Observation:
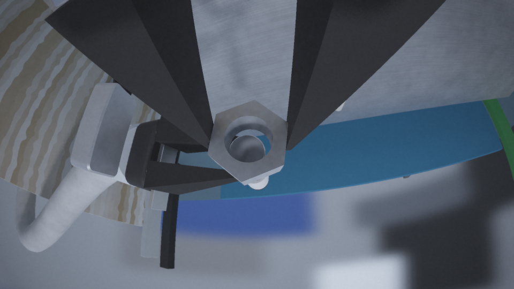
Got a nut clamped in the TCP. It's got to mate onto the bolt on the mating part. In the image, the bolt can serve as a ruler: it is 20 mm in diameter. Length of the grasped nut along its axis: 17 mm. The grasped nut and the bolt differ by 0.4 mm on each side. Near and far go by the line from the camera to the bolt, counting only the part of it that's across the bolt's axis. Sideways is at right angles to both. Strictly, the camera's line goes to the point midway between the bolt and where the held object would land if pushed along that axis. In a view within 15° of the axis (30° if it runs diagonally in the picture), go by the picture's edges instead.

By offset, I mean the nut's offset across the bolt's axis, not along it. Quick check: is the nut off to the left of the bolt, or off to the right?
It's off to the right.
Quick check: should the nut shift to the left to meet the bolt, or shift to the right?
It should shift to the left.
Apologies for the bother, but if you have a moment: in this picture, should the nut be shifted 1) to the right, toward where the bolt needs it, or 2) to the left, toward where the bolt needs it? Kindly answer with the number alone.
2
